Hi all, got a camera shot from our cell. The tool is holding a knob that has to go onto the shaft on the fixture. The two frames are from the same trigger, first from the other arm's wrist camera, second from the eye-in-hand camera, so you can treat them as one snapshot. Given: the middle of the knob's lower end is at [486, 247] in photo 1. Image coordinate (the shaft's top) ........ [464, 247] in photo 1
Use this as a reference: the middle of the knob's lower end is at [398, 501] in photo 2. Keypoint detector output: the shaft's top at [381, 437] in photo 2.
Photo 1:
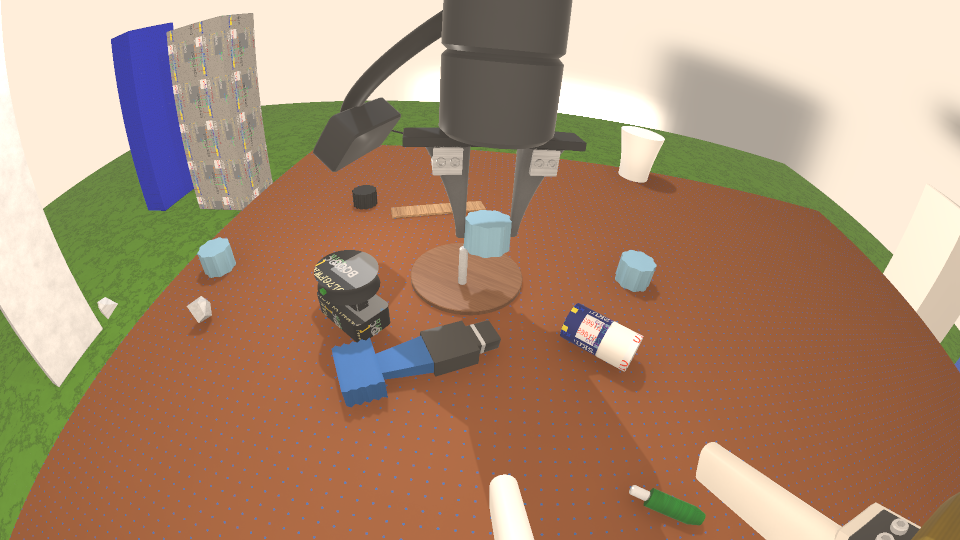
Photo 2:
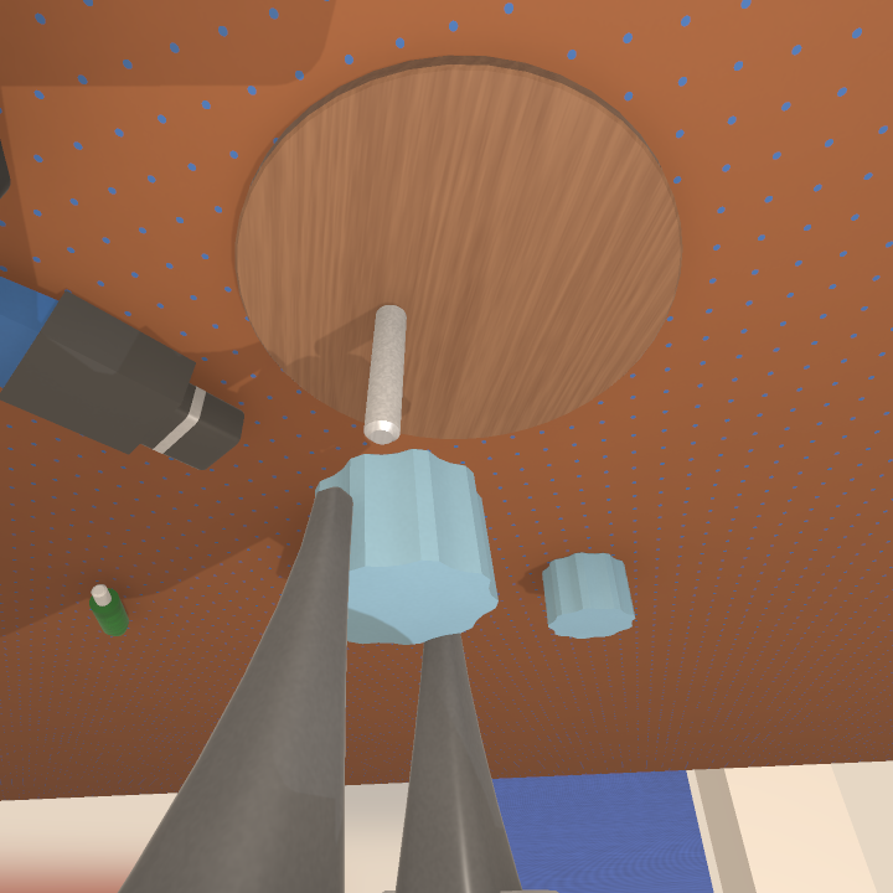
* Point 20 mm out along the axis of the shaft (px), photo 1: [465, 222]
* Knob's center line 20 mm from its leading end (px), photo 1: [488, 221]
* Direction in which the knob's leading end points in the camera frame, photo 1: [-0.05, 0.86, 0.51]
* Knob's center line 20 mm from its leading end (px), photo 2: [403, 598]
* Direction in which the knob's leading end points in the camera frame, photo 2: [-0.10, -0.76, 0.64]
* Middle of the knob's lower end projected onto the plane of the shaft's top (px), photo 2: [399, 487]
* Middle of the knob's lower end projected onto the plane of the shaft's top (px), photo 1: [486, 250]

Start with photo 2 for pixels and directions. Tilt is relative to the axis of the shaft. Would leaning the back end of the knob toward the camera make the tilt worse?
Yes

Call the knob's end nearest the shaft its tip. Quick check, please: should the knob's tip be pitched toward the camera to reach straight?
Yes

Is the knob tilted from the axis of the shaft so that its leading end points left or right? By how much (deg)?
Left, 5°

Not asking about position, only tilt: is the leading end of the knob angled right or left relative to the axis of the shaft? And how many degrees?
Left, 5°

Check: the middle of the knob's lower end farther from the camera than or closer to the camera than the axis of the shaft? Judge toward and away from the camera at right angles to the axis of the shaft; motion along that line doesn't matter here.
Farther

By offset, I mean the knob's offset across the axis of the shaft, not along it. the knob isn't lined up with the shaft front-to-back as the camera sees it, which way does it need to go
forward, toward the camera
